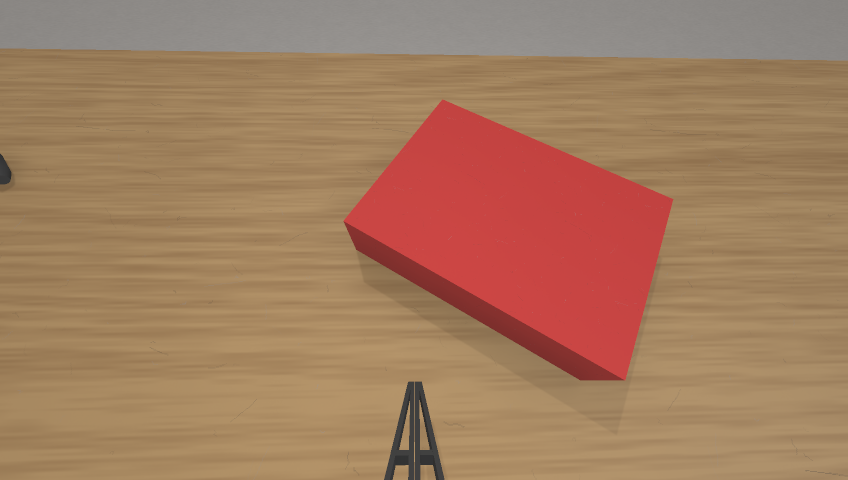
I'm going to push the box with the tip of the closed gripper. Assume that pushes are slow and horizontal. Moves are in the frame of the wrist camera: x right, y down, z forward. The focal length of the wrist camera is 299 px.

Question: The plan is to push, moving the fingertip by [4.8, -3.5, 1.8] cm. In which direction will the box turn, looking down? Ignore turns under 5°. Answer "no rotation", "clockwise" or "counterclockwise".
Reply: counterclockwise
